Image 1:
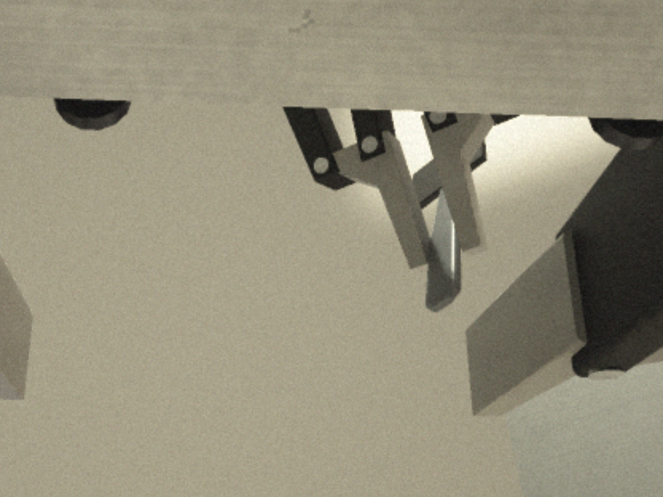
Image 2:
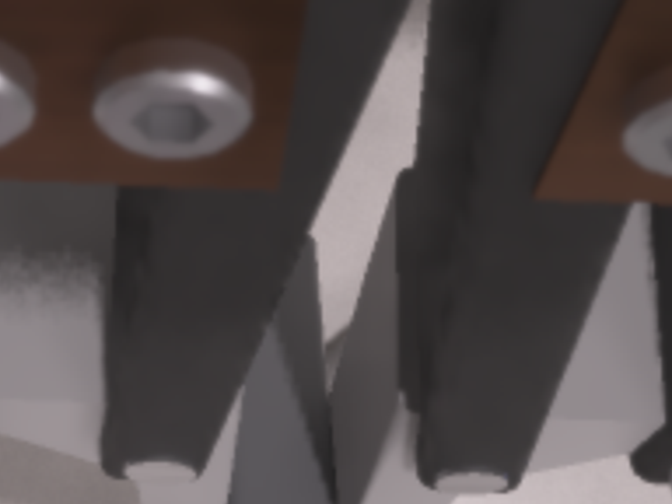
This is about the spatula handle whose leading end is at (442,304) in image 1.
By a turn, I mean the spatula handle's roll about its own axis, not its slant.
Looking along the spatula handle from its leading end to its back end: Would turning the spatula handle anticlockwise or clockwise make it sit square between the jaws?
Clockwise
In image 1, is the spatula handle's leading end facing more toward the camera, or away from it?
Toward
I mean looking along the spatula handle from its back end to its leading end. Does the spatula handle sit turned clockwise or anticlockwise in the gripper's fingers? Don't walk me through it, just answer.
Clockwise
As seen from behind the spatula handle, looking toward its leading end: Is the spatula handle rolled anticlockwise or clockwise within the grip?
Clockwise
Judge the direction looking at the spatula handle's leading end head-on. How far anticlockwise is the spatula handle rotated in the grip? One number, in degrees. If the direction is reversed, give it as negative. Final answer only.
18
